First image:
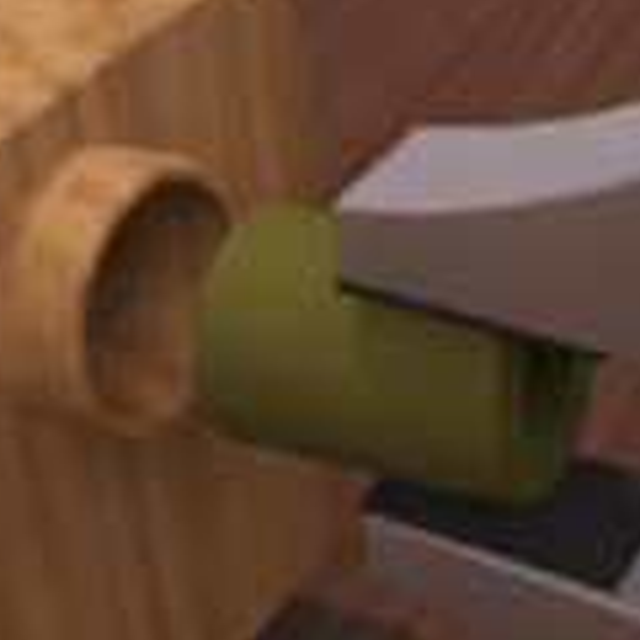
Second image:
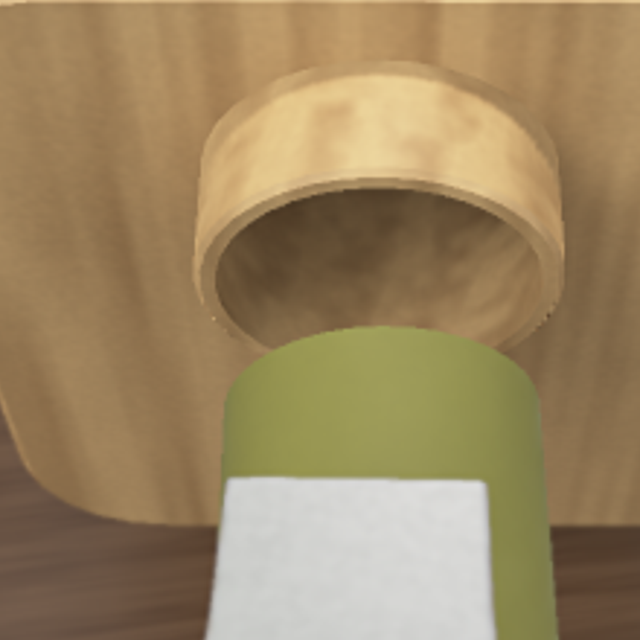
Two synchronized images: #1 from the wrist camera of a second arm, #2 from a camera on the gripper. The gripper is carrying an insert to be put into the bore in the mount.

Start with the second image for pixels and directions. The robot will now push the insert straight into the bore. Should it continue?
Yes. It's lined up and straight, so guide it straight in.
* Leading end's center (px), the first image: (260, 322)
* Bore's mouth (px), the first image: (163, 301)
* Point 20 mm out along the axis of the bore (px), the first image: (380, 354)
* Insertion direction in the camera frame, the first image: [-0.87, -0.14, 0.47]
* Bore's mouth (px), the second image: (379, 287)
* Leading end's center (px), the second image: (381, 415)
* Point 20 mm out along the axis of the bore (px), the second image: (378, 587)
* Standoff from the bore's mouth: 9.1 mm
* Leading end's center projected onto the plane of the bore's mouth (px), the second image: (382, 286)
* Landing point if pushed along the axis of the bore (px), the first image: (164, 298)
